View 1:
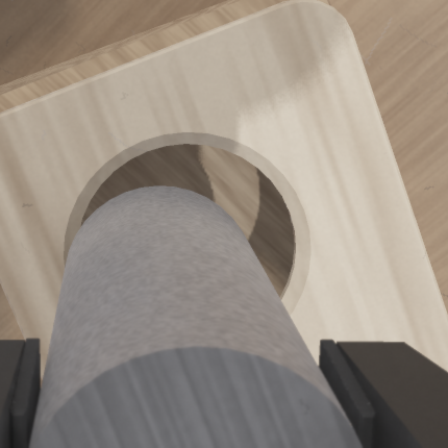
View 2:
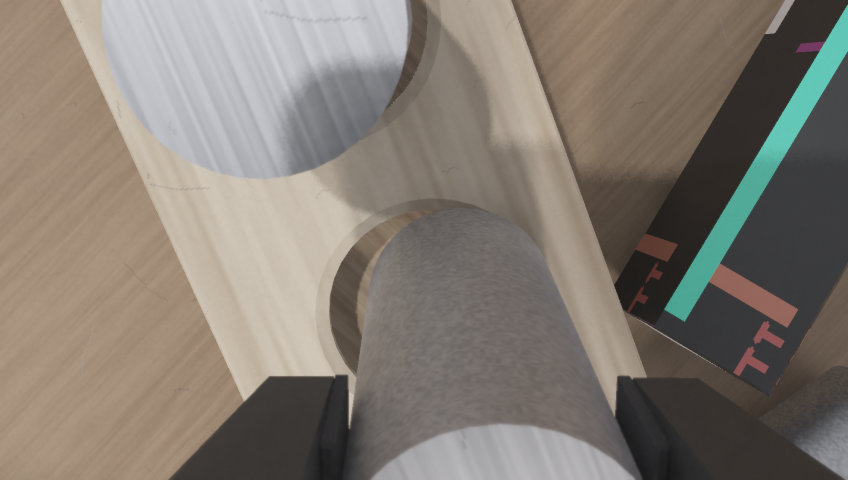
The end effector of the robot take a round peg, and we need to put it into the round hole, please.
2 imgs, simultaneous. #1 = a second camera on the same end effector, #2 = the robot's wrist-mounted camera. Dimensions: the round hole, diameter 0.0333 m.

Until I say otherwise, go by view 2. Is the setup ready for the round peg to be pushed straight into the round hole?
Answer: Not yet. Swing the round peg's rear end 3 degrees nearer to the camera, pivoting on its tip. Shift the round peg 4.5 mm to the left and 3.0 mm further from the camera. Then guide it straight in.
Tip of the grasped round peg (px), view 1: (159,279)
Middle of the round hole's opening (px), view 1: (187,254)
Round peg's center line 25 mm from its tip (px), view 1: (167,331)
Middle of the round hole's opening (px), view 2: (433,314)
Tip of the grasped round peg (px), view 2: (460,297)
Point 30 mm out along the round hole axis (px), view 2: (437,384)
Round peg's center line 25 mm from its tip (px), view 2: (469,359)
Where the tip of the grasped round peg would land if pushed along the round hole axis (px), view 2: (460,293)
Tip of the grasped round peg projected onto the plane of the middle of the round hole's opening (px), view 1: (159,276)
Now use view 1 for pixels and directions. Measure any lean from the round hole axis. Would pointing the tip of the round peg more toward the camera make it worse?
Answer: No
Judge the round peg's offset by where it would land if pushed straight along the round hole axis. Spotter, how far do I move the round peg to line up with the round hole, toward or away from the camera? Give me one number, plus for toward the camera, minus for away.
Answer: +2.5 mm
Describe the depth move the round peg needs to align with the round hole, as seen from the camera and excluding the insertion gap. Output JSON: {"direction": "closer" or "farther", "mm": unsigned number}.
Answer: {"direction": "closer", "mm": 2.5}
